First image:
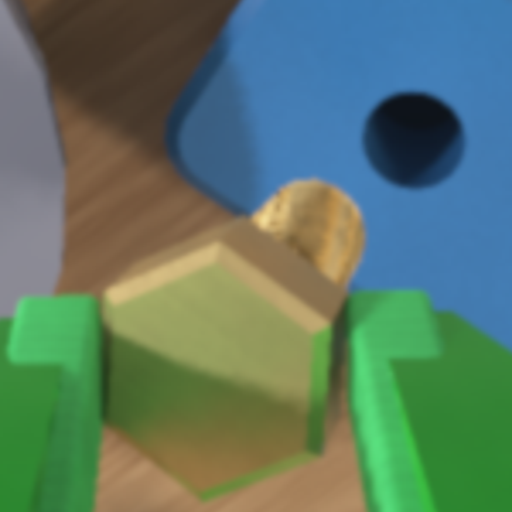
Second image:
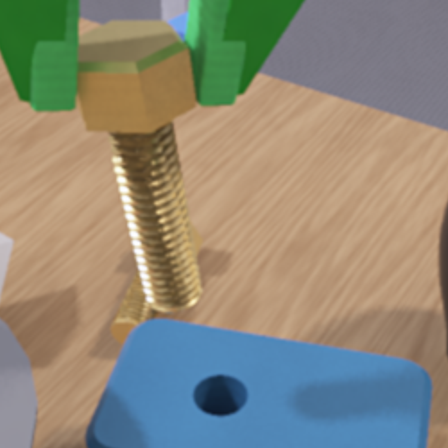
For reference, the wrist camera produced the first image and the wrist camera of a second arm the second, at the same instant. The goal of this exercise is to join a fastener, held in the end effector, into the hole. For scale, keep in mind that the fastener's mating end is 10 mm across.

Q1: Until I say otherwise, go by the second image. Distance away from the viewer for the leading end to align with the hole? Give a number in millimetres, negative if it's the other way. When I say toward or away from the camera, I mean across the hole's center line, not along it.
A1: 2.8
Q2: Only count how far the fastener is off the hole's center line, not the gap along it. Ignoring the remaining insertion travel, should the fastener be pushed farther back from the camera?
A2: Yes.
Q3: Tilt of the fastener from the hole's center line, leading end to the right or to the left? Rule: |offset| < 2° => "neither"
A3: Right
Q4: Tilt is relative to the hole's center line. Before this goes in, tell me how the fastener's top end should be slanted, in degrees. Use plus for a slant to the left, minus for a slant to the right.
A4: -6°
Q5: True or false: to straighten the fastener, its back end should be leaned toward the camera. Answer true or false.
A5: true
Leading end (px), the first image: (313, 231)
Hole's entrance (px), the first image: (413, 140)
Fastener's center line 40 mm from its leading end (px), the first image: (218, 363)
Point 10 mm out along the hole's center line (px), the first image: (410, 168)
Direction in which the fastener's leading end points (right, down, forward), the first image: [0.29, -0.05, 0.96]
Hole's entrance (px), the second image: (220, 395)
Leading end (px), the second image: (173, 295)
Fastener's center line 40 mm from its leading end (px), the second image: (127, 63)
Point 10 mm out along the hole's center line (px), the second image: (220, 361)
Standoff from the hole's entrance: 29.7 mm
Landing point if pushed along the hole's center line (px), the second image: (181, 407)
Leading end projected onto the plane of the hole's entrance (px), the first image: (336, 140)
